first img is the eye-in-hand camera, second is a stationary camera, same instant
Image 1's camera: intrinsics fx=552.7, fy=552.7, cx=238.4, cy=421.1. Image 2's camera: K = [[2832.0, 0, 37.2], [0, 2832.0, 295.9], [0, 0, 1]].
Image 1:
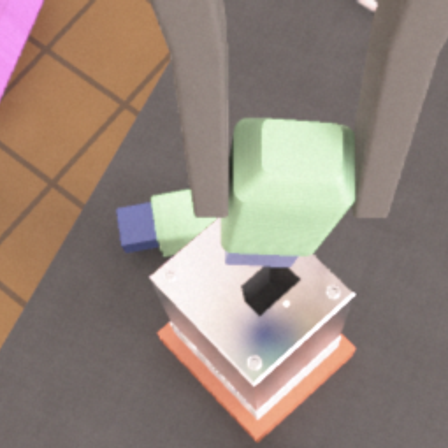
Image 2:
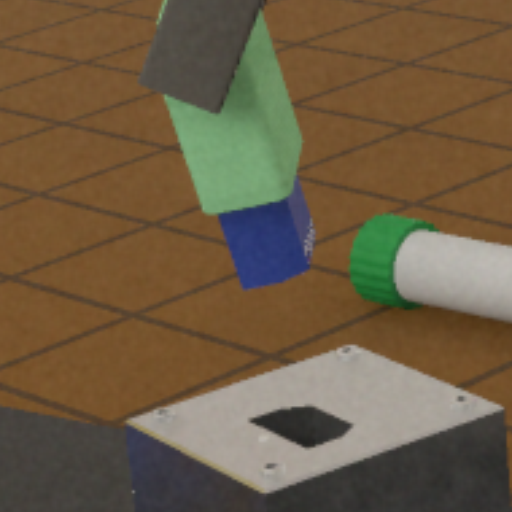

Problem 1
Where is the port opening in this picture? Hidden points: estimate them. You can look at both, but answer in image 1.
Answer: (267, 285)

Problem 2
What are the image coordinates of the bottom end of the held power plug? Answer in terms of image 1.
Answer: (258, 245)

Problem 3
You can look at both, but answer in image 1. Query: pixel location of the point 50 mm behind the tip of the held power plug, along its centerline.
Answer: (295, 163)

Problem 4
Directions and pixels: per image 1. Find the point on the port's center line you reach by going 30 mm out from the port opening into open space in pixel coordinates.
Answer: (267, 242)

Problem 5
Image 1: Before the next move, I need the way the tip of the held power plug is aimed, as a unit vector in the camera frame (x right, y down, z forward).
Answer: [-0.12, 0.01, 0.99]

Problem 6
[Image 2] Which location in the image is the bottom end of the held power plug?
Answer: (281, 258)

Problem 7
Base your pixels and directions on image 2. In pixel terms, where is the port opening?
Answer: (304, 424)

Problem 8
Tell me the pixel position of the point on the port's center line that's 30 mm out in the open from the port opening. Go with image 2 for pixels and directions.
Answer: (290, 275)

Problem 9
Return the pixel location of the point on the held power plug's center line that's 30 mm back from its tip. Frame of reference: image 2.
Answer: (234, 117)

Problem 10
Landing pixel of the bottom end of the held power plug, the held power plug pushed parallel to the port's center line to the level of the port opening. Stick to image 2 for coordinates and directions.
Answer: (296, 419)

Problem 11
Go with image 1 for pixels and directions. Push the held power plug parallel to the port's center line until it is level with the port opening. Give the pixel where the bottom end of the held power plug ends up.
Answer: (260, 291)

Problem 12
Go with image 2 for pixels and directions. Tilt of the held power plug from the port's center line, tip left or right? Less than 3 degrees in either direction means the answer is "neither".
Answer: right

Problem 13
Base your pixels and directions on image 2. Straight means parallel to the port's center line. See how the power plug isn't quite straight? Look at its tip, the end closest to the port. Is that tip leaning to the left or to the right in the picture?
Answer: Right

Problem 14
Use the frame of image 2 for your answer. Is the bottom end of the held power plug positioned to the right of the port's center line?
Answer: no

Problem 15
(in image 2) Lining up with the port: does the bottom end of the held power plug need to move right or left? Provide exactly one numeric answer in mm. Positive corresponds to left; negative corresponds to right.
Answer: -1.5

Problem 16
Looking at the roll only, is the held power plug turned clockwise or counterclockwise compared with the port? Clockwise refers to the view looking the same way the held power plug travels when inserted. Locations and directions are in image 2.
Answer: clockwise

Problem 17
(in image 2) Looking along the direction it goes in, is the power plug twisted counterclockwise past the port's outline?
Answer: No.

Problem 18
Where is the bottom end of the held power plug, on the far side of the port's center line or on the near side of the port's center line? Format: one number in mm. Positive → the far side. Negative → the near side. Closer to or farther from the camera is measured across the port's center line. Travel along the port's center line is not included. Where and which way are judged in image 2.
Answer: 3.0

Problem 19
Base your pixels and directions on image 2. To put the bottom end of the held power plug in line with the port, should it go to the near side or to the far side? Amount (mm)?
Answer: near side, 3.0 mm

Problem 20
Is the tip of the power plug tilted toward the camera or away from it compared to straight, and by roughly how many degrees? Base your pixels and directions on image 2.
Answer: Away from the camera, 8°

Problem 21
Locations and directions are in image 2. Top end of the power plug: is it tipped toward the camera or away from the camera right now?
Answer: toward

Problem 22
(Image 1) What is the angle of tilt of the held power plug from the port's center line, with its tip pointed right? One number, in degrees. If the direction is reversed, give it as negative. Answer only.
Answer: -10

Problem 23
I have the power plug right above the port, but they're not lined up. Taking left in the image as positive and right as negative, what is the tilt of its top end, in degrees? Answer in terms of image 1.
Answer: -10°
